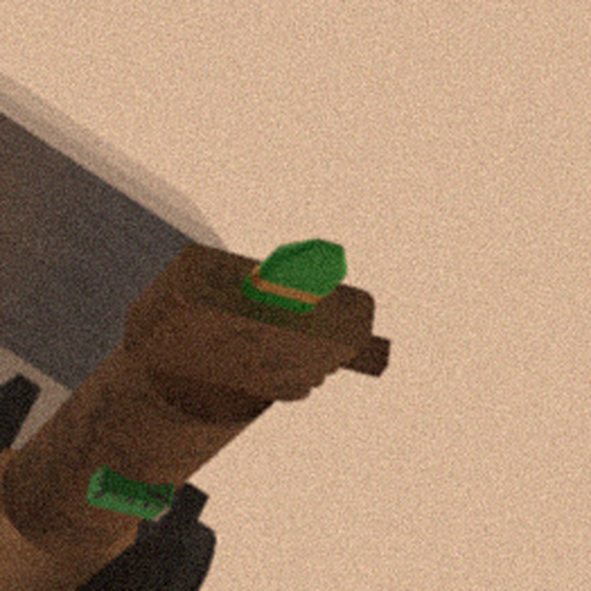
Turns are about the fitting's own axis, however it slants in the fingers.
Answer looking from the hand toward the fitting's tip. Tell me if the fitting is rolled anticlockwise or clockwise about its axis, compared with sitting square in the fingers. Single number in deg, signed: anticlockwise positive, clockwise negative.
-17
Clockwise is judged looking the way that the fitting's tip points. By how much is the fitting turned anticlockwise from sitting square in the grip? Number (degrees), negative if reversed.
-17
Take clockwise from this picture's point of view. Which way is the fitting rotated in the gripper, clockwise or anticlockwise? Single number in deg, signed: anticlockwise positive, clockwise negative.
+17
